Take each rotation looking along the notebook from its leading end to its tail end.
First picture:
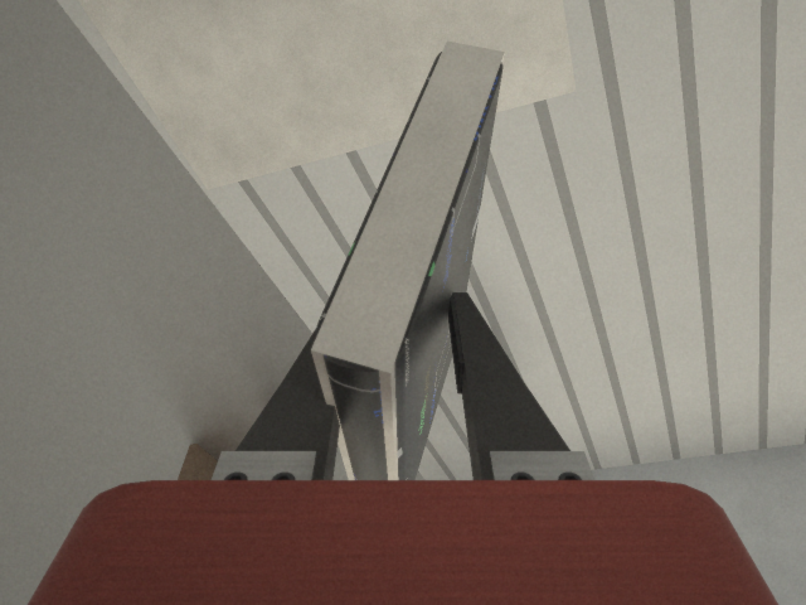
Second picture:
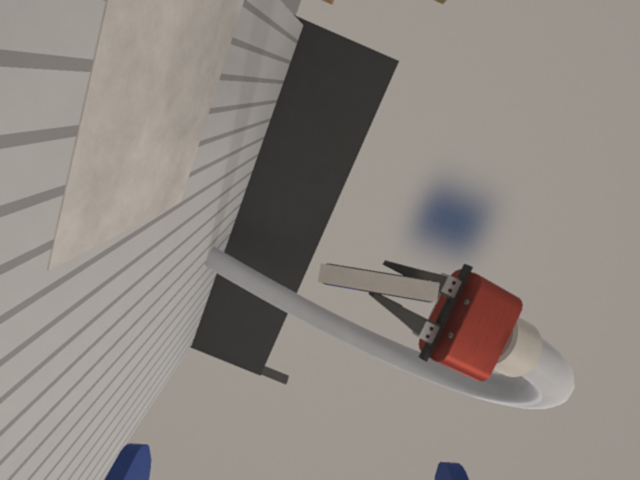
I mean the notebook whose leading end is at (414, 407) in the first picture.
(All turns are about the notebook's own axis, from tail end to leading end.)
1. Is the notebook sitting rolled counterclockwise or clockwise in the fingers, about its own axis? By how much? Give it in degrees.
17° counterclockwise
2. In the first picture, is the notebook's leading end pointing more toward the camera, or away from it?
away
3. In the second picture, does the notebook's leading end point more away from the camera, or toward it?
toward
